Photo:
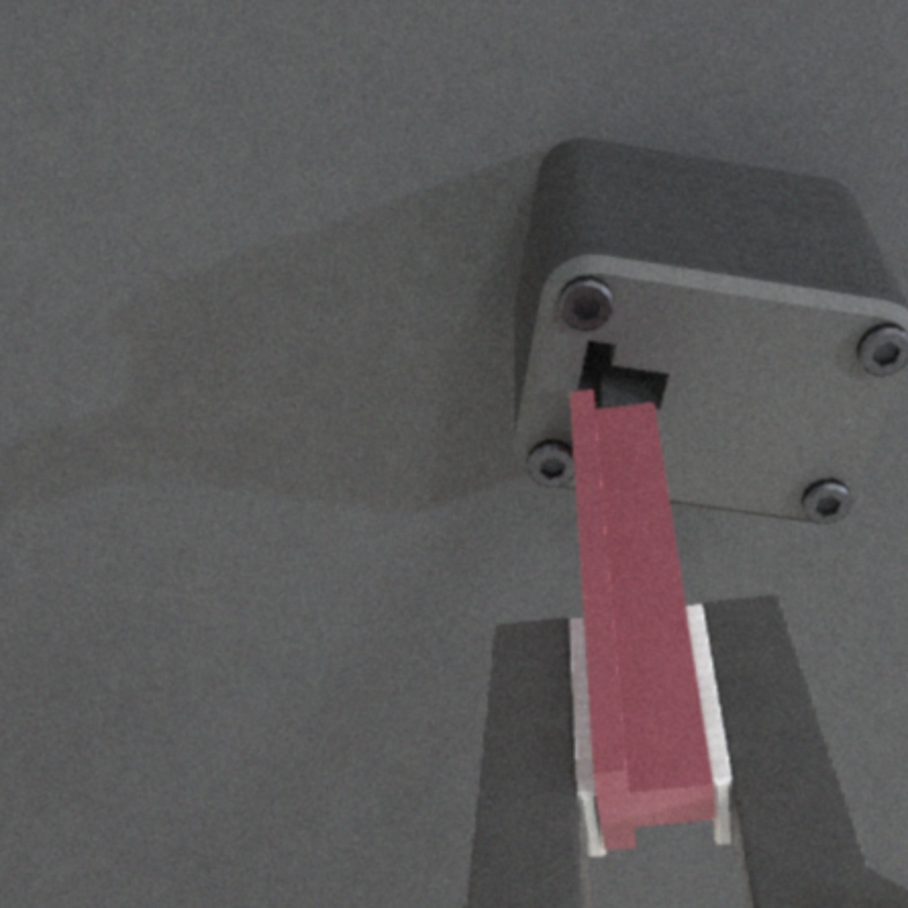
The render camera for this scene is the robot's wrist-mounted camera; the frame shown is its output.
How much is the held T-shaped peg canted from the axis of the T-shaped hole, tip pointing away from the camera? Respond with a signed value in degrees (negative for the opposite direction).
0.0
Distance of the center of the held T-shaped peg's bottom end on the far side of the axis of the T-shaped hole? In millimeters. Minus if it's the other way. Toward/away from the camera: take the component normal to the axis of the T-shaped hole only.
+4.2
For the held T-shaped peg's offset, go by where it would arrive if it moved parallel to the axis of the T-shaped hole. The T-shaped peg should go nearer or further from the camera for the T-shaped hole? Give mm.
Nearer, 4.2 mm.
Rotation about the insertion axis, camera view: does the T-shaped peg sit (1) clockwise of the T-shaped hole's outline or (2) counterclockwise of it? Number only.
2
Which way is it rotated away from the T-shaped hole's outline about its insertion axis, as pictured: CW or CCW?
CCW
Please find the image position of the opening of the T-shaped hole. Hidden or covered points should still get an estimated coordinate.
(622, 385)
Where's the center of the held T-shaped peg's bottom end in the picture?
(614, 422)
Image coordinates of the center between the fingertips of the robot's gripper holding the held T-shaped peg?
(638, 641)
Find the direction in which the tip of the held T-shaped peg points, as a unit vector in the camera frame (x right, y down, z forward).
[-0.01, -0.65, 0.76]
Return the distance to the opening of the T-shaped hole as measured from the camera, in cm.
17.4 cm
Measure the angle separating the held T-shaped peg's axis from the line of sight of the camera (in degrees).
31.6°
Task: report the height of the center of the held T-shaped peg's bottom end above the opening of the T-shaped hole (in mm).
2.2 mm
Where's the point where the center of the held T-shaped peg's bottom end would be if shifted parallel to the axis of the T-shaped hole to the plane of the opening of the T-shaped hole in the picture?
(613, 414)
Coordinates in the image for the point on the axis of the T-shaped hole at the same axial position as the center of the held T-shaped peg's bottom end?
(623, 393)
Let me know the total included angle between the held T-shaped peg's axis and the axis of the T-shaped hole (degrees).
0.0°
